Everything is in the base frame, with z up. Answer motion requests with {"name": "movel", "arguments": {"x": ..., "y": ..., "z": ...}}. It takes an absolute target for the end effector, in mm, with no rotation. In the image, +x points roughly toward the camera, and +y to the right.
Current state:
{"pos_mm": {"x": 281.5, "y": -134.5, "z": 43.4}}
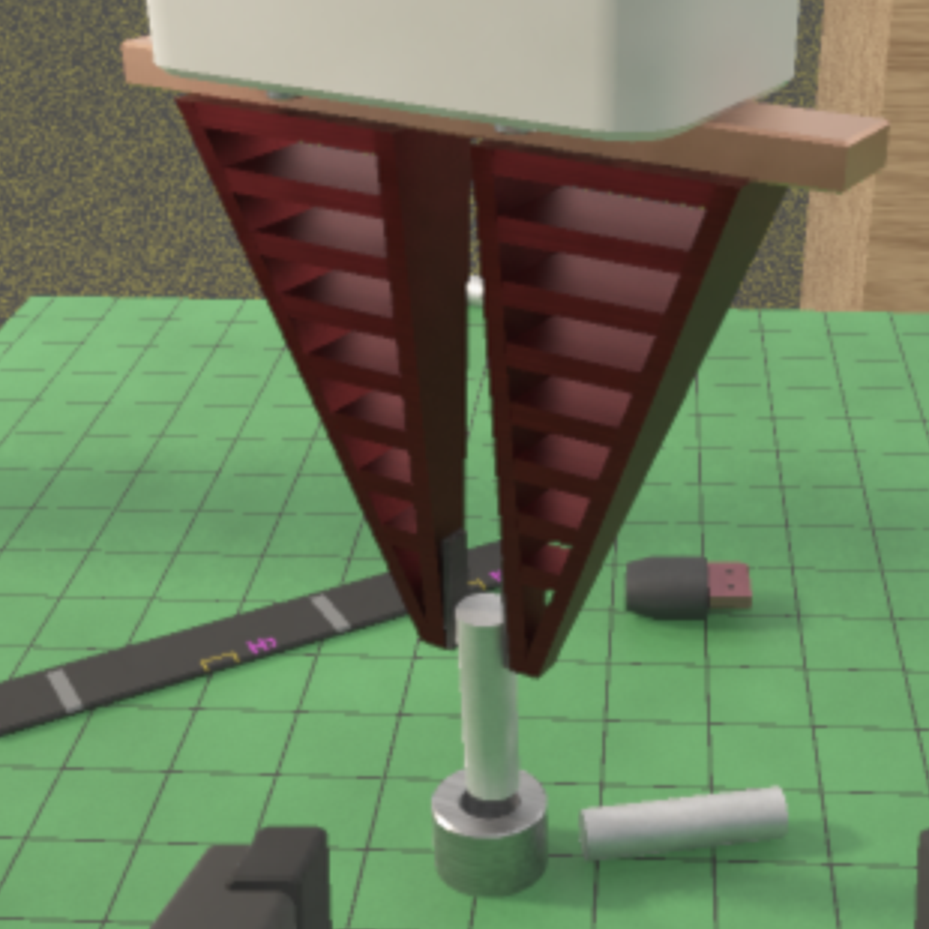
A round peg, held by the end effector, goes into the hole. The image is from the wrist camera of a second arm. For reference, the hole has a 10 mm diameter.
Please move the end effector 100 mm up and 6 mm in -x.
{"name": "movel", "arguments": {"x": 275.5, "y": -134.5, "z": 143.4}}
